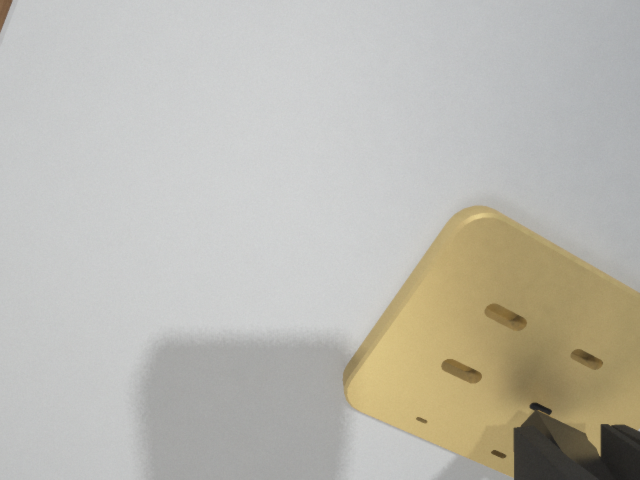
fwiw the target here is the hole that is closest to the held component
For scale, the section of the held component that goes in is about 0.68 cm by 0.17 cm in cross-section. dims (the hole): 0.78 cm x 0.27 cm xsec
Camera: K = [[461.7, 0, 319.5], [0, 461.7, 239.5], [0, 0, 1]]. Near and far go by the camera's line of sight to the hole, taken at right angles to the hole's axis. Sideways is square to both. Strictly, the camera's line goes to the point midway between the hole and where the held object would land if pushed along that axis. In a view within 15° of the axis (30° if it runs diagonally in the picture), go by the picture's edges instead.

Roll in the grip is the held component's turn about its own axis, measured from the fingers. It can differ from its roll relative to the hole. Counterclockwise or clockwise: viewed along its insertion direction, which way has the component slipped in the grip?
It has slipped clockwise in the grip.
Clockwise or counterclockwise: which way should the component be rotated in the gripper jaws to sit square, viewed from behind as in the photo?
Counterclockwise
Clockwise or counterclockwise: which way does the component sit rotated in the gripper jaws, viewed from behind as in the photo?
Clockwise
